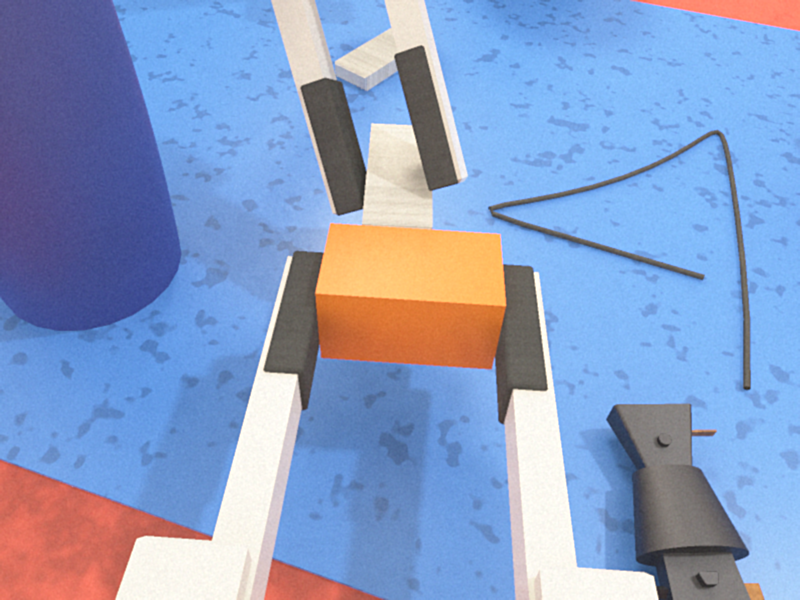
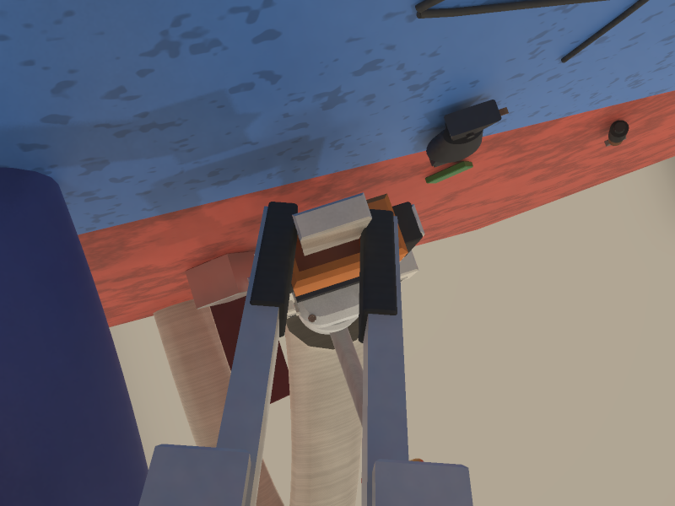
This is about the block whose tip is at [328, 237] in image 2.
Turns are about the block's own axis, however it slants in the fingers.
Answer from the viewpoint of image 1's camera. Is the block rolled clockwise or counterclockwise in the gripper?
Clockwise
